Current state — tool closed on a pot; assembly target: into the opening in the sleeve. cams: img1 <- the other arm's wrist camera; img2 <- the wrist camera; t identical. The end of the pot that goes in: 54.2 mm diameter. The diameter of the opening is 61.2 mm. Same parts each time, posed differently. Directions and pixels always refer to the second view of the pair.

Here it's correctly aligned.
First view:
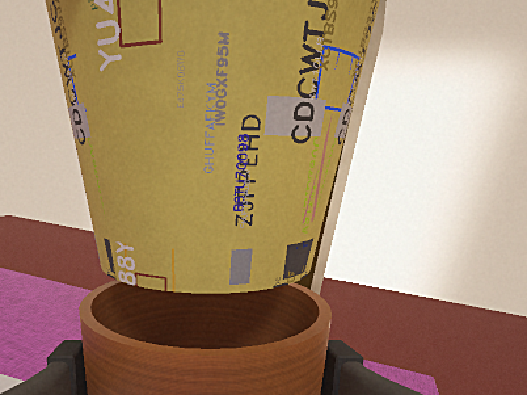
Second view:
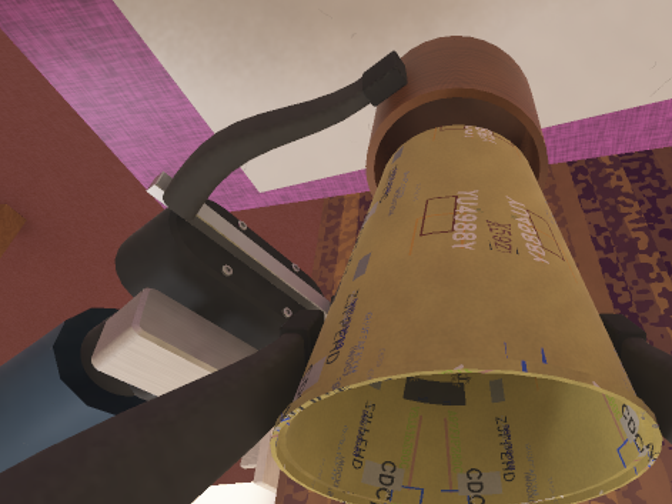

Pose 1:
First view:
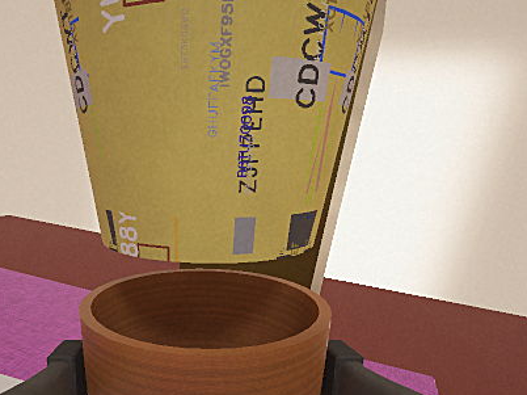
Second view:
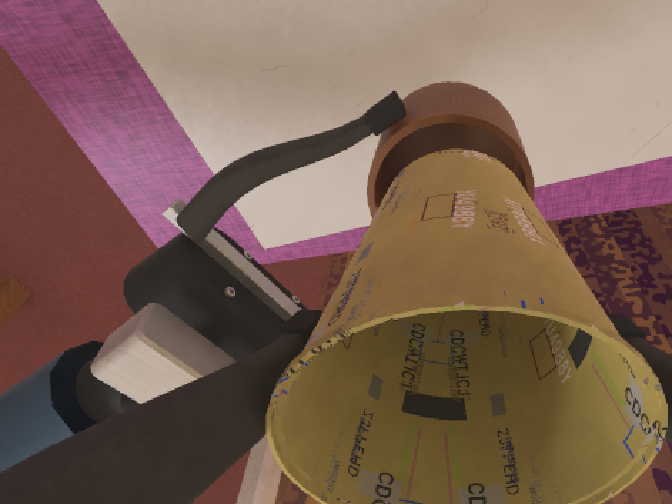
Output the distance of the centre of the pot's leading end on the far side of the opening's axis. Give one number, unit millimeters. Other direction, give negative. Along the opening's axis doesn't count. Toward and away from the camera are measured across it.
-0.3
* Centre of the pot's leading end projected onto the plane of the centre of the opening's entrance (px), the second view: (454, 198)

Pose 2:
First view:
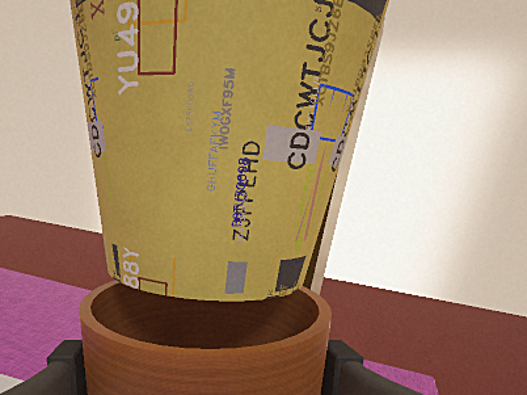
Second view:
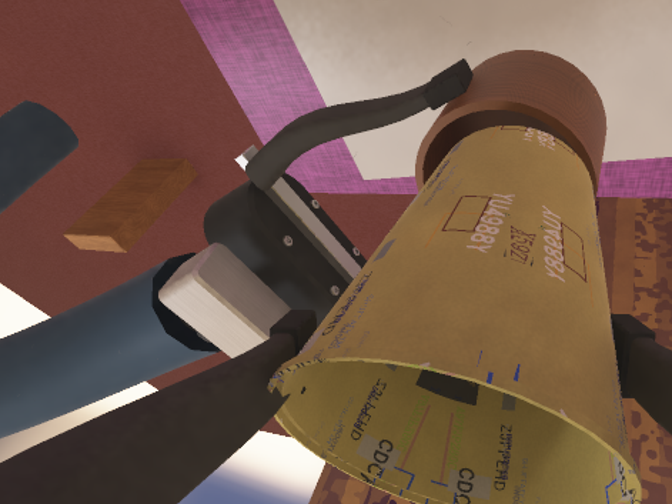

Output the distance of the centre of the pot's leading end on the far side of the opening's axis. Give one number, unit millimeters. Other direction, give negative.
-3.9
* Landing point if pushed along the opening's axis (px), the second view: (515, 186)

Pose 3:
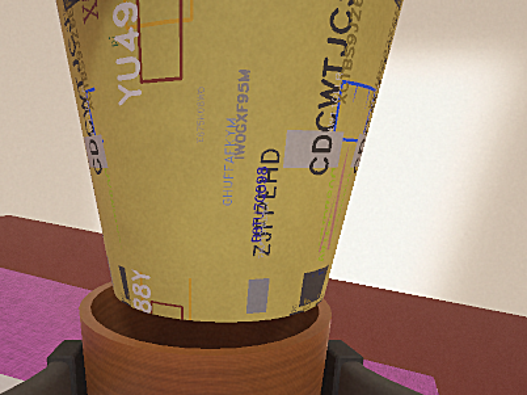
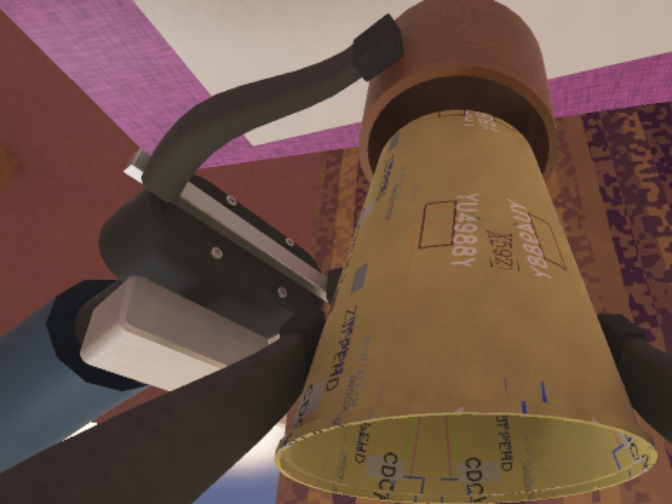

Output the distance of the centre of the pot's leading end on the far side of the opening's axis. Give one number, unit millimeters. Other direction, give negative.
4.2
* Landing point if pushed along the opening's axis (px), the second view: (456, 170)
